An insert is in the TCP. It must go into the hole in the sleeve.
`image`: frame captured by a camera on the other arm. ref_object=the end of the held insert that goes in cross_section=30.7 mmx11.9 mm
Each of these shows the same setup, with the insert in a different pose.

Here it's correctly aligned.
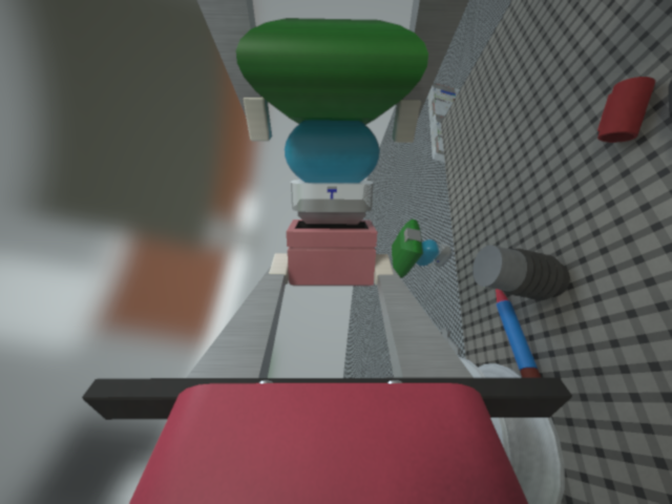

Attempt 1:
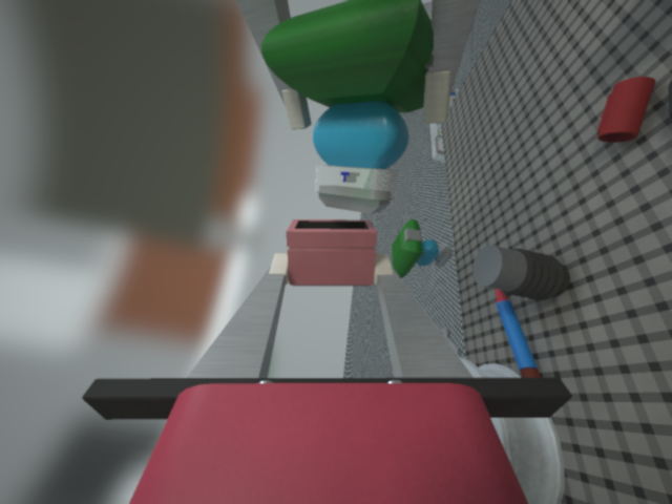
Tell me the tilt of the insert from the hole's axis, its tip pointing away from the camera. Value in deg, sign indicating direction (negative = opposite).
-4
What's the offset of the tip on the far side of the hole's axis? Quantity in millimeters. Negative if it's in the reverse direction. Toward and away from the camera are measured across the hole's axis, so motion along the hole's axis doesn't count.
-2
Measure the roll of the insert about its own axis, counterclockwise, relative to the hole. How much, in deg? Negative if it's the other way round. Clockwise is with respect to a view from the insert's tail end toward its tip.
-34
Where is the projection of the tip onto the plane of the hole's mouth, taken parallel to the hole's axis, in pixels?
x=351, y=226
